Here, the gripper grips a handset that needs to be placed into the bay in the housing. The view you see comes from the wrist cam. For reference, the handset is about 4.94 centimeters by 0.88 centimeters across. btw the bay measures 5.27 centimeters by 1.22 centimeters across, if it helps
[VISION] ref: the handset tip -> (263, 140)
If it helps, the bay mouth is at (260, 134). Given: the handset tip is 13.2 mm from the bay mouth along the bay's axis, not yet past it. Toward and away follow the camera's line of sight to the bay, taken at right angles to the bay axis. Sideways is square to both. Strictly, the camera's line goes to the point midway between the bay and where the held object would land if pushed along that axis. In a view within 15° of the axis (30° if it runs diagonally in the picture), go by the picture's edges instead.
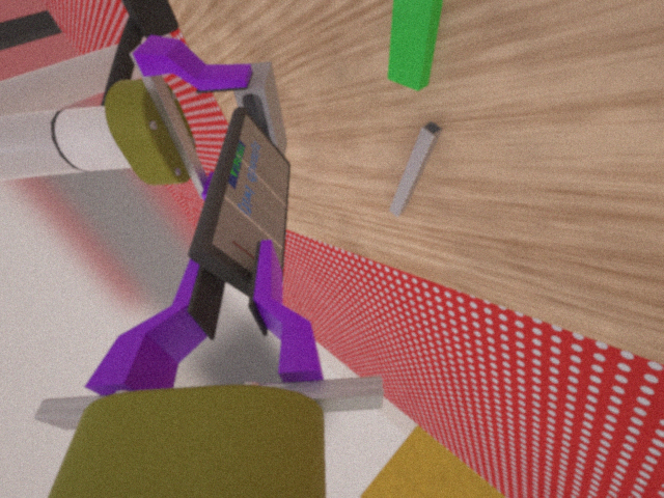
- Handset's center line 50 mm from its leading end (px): (255, 192)
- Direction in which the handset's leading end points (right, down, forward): [-0.04, -0.76, 0.65]
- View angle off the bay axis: 32°
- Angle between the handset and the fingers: 0°
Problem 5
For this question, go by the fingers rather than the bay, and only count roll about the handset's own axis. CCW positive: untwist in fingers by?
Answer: -26°
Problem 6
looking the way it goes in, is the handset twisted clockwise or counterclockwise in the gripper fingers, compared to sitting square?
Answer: counterclockwise
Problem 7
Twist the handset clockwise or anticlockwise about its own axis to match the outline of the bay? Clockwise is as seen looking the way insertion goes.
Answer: Clockwise
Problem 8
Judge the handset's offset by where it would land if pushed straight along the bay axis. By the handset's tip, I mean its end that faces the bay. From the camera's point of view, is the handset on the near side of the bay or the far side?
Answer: The near side.
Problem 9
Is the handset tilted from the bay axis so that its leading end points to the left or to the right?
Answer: Left
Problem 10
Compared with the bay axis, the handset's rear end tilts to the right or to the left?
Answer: Right
